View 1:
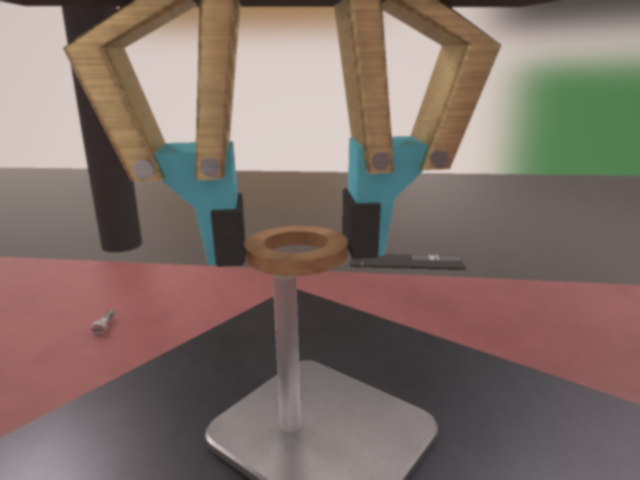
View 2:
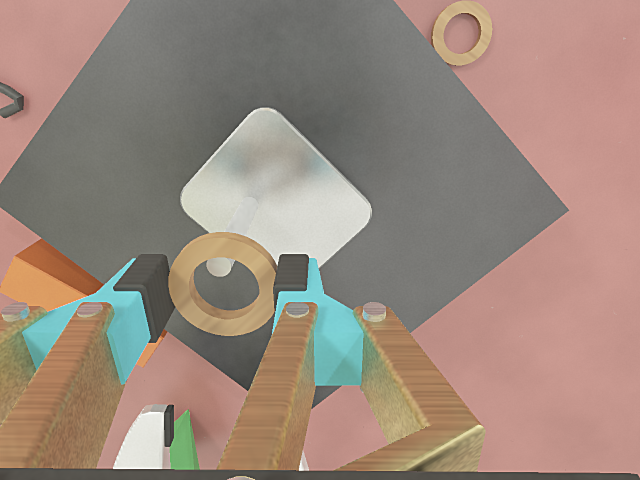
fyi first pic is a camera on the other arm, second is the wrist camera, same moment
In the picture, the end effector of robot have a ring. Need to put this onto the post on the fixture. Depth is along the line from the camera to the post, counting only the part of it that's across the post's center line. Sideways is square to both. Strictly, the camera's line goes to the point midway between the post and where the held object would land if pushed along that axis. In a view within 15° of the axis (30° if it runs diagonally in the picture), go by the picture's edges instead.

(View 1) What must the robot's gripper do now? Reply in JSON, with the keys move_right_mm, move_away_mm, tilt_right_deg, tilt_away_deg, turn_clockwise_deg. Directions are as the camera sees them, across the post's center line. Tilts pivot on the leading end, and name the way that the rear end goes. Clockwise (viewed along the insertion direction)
{"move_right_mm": -3.7, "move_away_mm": 1.4, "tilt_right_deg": 0, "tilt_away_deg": 0, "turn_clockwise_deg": 0}
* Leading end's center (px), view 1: (296, 256)
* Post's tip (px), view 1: (284, 274)
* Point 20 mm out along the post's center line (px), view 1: (281, 207)
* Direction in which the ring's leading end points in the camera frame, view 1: [0.02, 0.95, 0.33]
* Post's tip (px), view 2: (218, 265)
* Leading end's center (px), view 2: (227, 281)
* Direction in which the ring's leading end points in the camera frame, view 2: [0.02, -0.39, 0.92]
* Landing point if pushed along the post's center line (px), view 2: (232, 270)
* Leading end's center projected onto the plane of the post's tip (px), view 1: (297, 276)
